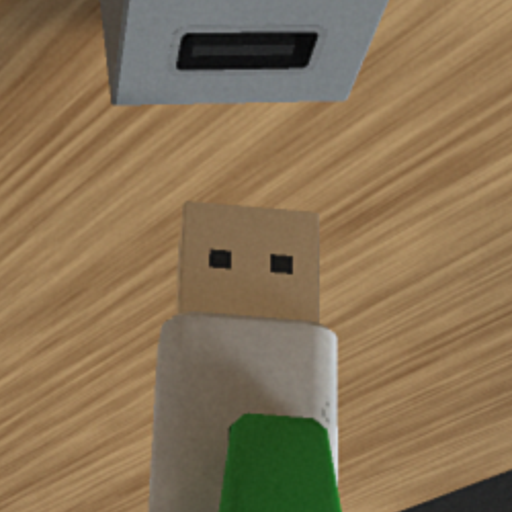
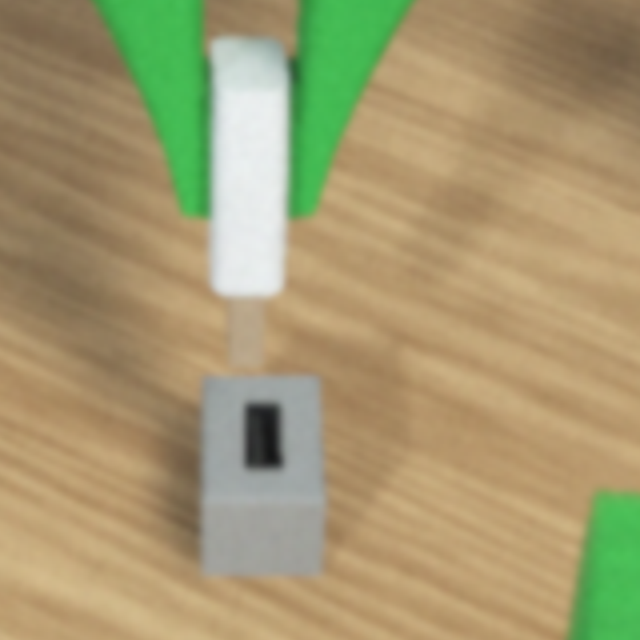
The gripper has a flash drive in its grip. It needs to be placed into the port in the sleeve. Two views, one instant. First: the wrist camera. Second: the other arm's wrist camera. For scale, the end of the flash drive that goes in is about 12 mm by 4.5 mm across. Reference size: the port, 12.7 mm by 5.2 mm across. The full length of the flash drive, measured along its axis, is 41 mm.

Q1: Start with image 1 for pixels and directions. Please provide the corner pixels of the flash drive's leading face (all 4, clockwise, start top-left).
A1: [184, 198], [319, 210], [309, 237], [179, 226]
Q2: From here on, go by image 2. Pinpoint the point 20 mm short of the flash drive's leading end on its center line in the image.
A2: [246, 213]
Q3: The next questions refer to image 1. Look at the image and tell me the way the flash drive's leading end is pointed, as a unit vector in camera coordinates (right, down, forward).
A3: [0.05, -0.93, 0.37]
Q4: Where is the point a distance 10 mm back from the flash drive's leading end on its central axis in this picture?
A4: [245, 318]
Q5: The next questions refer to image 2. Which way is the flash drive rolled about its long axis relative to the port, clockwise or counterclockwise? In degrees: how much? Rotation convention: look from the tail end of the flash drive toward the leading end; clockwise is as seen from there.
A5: 2 deg counterclockwise
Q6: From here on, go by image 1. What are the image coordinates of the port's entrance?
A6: [246, 50]
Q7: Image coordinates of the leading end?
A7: [248, 218]
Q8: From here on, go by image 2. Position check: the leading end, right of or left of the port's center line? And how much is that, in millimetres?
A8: 2.9 mm left
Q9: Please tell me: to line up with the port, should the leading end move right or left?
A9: right
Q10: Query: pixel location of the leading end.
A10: [243, 342]
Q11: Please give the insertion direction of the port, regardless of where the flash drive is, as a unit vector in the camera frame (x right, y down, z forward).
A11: [-0.10, 0.74, 0.66]
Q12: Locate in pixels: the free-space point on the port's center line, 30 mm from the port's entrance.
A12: [269, 271]
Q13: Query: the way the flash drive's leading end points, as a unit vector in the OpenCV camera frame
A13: [-0.08, 0.84, 0.54]
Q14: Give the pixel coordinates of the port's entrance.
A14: [262, 435]
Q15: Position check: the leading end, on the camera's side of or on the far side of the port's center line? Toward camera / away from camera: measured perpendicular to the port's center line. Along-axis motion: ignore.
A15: far side
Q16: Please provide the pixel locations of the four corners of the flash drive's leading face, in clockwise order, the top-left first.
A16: [224, 317], [258, 317], [263, 369], [228, 369]
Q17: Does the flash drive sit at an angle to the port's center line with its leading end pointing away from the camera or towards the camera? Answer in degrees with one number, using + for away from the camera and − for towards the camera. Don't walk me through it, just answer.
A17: -9
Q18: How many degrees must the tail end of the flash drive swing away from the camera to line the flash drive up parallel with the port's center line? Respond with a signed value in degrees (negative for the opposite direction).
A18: -9
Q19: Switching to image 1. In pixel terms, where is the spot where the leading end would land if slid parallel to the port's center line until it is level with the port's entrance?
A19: [225, 71]
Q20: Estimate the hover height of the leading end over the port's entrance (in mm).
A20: 16.0
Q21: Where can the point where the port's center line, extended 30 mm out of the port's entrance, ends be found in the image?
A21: [294, 344]
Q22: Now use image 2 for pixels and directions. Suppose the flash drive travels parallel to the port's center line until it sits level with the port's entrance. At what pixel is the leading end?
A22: [241, 428]
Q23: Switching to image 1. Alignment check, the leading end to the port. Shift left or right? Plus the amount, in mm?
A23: 2.2 mm right
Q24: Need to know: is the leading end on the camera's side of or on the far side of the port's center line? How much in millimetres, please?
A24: 2.4 mm to the far side
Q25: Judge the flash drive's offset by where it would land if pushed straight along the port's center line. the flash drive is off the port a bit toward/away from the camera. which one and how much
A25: away, 2.4 mm
